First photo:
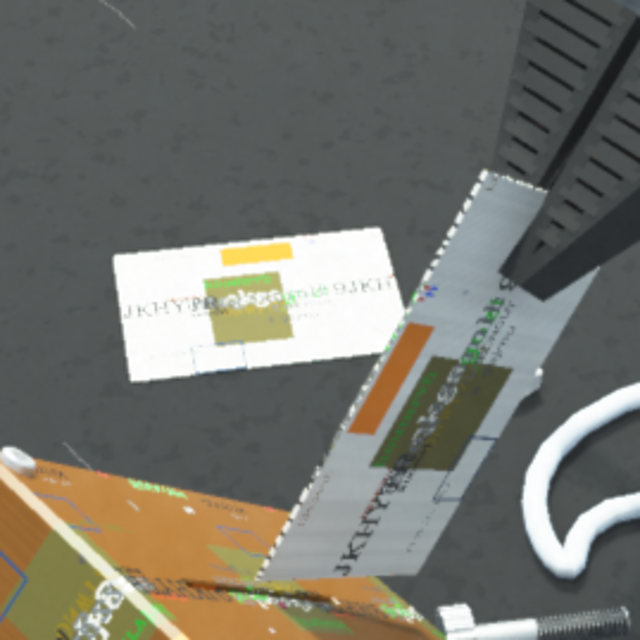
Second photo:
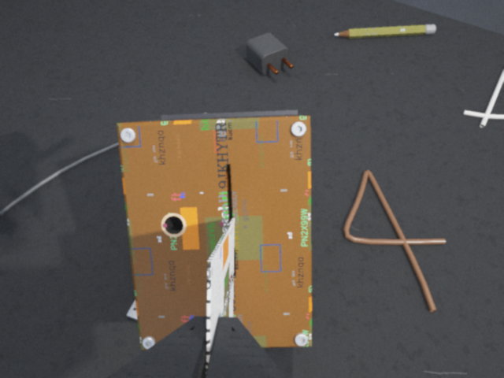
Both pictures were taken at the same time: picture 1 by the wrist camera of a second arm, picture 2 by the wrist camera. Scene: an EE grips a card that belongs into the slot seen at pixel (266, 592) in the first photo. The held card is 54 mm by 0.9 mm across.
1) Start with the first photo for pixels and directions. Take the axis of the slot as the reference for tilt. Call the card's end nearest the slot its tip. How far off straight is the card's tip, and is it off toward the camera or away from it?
8°, away from the camera
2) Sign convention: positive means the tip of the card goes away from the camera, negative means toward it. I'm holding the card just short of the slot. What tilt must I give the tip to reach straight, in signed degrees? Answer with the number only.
-8
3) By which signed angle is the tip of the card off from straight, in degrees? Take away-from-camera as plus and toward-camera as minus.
+8°
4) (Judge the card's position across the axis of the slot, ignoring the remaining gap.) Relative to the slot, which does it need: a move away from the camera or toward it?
toward
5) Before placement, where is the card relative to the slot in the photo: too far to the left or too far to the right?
It's too far to the right.
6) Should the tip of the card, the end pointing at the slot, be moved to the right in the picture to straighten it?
No
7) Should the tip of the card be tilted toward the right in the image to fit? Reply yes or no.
no
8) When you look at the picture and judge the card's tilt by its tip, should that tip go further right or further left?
The tip should go further left.
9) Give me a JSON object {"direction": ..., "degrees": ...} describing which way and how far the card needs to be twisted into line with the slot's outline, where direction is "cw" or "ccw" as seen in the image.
{"direction": "ccw", "degrees": 3}
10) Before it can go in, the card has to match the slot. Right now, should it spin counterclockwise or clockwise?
counterclockwise
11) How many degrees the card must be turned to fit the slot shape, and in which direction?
3° counterclockwise
